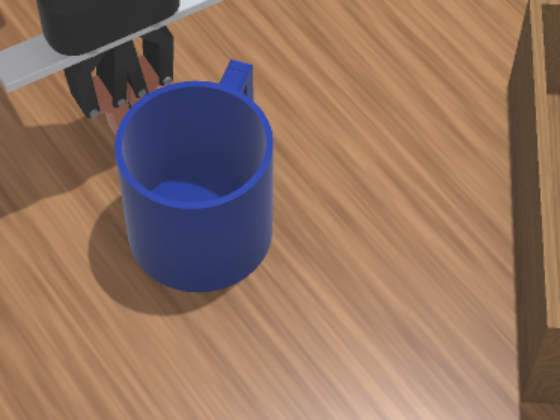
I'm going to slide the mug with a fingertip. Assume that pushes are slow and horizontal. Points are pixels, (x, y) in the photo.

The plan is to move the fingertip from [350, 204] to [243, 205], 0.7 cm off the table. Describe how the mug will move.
It slides along with almost no turn.
